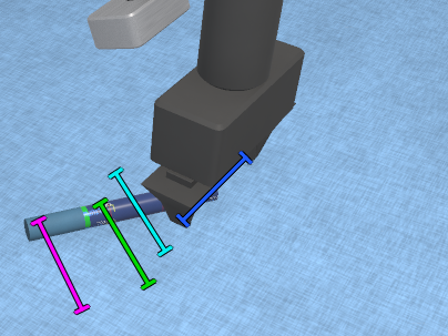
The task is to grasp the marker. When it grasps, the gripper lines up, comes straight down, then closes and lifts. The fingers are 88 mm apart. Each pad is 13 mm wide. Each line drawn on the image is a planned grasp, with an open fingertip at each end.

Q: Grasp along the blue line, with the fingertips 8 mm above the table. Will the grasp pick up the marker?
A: No.
